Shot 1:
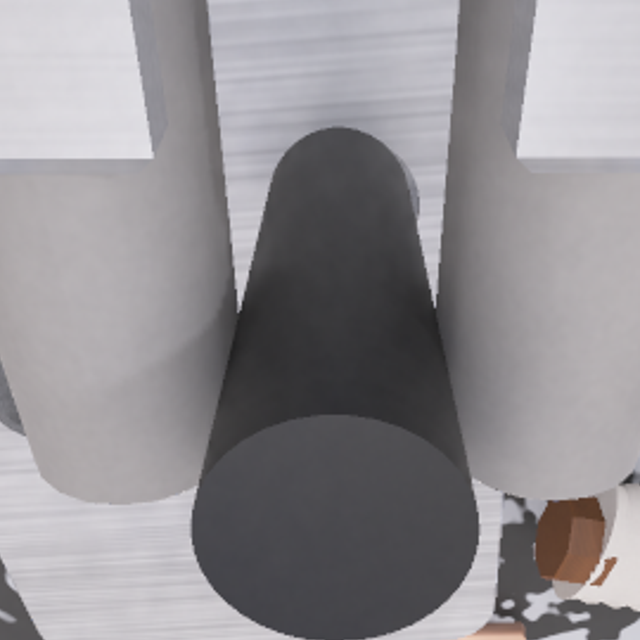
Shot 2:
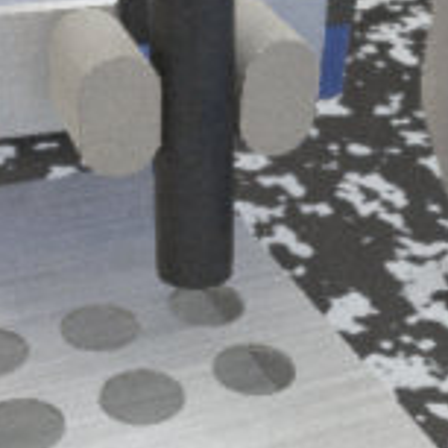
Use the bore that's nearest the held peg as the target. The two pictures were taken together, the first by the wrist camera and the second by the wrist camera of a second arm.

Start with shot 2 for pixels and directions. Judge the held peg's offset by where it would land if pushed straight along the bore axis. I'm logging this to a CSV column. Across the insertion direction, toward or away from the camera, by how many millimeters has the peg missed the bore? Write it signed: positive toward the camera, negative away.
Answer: -2.2

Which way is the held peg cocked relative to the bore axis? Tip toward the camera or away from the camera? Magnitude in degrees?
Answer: 5° toward

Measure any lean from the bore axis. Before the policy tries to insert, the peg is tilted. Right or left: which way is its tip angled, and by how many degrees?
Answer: Right, 2 degrees
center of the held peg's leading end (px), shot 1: x=339, y=204
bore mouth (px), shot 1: x=352, y=209
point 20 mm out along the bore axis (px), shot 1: x=356, y=297
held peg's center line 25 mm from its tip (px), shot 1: x=338, y=303
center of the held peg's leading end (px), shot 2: x=194, y=270
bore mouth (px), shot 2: x=206, y=303
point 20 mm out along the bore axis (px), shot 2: x=210, y=211
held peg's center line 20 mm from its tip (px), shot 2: x=193, y=170
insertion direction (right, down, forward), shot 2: [-0.05, 0.80, 0.60]
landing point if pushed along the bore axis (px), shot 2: x=193, y=296
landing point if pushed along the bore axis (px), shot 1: x=339, y=182
